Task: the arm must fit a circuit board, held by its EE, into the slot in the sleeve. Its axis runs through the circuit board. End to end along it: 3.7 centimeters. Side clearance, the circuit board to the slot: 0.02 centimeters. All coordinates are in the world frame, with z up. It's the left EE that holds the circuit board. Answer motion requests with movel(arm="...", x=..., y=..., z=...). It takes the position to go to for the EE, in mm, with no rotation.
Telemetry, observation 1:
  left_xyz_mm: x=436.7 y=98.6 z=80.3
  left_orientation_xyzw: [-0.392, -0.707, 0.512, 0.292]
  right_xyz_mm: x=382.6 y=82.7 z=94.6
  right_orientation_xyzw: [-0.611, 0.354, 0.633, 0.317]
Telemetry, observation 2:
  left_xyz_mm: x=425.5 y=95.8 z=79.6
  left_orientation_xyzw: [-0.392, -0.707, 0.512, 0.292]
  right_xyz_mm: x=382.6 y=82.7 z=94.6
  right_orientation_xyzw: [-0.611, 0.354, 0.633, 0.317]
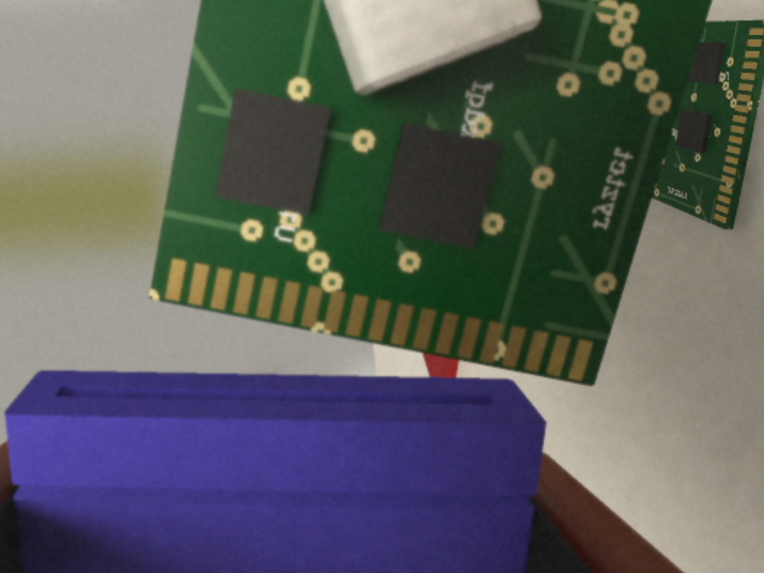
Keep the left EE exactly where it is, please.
movel(arm="left", x=425.5, y=95.8, z=79.6)
